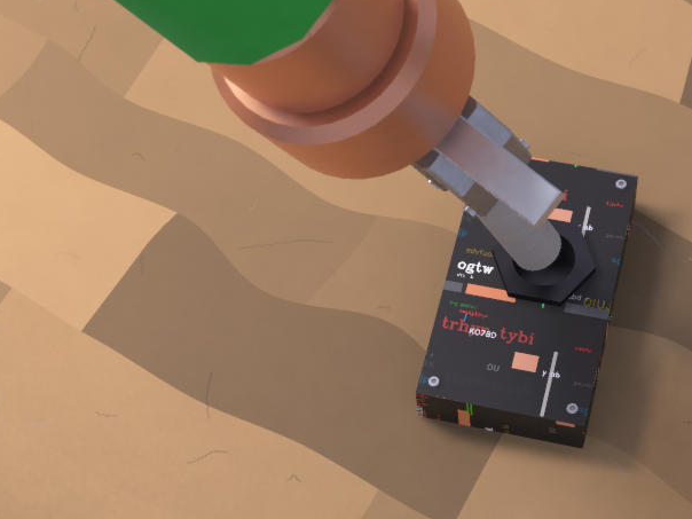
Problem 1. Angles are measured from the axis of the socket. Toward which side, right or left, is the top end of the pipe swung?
left
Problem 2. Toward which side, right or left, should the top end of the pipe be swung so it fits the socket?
right
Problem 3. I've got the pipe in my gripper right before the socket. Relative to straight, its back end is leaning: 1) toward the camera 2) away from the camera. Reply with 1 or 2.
1
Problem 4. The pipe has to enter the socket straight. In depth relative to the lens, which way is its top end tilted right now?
Toward the lens
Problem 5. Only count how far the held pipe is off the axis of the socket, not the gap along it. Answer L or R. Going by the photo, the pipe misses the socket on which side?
L
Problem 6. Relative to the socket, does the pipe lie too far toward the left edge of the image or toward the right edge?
It lies too far toward the left edge.
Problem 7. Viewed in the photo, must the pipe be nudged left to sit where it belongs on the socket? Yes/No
No
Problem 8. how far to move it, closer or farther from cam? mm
farther, 2.9 mm
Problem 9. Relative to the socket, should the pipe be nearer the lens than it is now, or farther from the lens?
Farther
